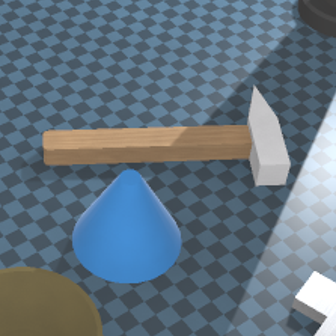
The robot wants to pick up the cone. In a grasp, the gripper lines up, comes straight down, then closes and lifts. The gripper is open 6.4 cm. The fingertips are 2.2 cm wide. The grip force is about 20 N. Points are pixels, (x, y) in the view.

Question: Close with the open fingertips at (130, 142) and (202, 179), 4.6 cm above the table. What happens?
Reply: The fingers miss it, and close on air.
